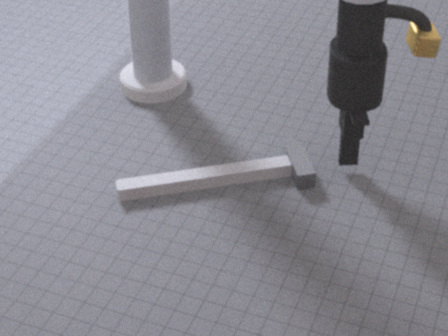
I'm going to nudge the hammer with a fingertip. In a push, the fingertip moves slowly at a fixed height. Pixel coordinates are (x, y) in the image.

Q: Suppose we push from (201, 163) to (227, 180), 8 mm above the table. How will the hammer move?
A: It slides, and turns counterclockwise by about 20° (seen from above).
